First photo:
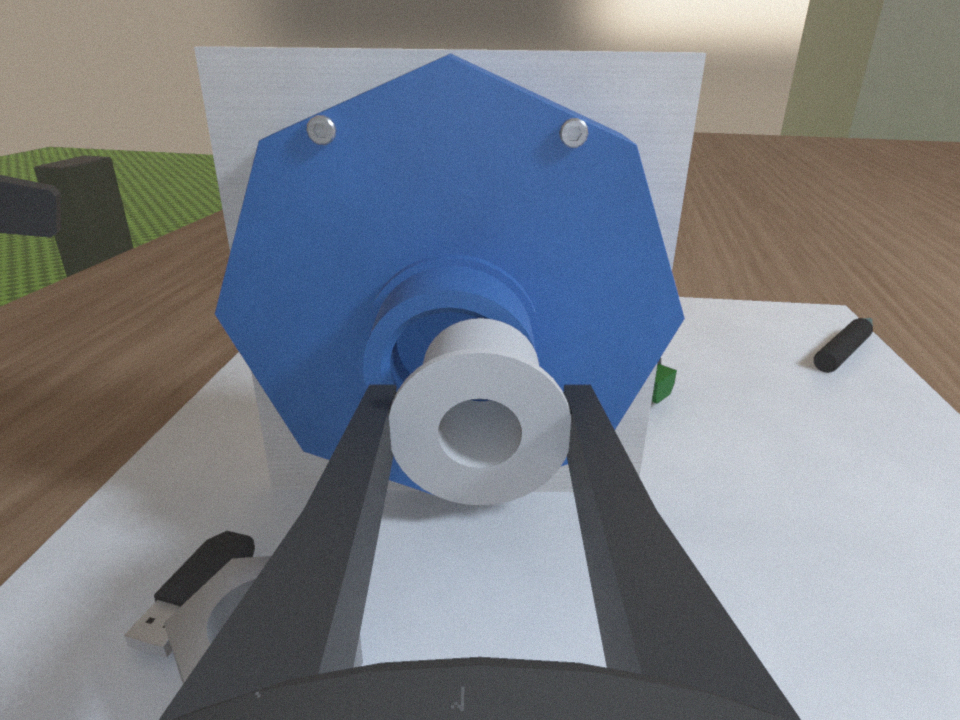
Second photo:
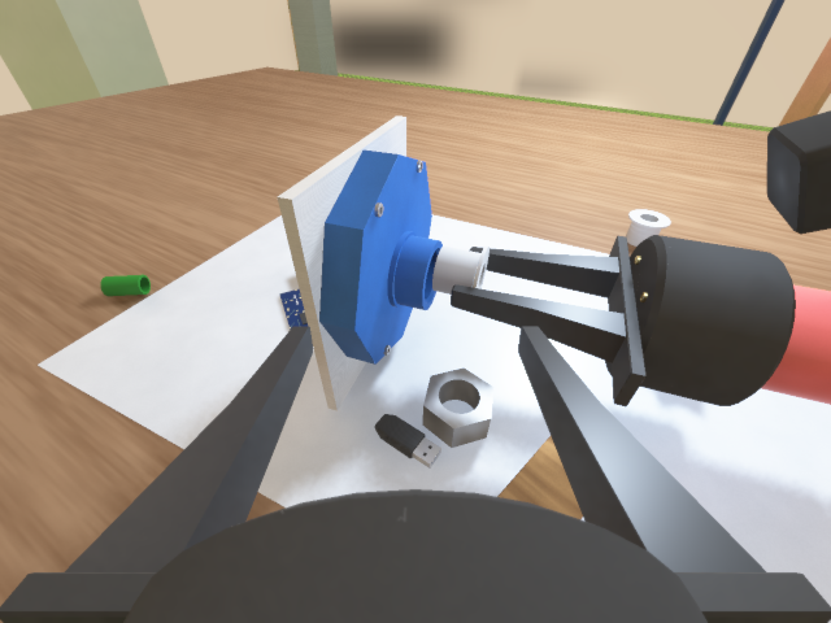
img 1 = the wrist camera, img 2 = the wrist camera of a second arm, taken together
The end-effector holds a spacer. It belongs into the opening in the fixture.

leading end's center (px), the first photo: (480, 371)
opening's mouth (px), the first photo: (450, 372)
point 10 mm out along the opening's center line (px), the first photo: (448, 392)
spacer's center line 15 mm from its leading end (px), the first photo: (480, 404)
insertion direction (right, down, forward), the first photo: [0.00, -0.46, 0.89]
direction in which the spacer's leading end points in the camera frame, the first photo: [0.01, -0.48, 0.88]
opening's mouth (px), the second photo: (433, 276)
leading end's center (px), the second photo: (439, 268)
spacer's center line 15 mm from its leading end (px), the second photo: (463, 273)
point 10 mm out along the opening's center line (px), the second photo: (449, 279)
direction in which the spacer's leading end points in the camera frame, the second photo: [-0.94, -0.24, 0.23]
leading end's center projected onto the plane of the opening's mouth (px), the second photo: (437, 267)
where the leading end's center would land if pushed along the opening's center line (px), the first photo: (480, 368)
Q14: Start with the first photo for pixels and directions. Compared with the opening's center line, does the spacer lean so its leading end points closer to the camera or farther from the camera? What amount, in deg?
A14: 1° closer
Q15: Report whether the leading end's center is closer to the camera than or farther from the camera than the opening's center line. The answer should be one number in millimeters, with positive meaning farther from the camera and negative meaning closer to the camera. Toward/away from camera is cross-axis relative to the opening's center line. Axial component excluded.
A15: -1.4
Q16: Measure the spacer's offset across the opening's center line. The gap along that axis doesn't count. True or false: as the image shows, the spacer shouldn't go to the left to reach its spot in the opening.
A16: False
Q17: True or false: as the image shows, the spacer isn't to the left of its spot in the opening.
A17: True
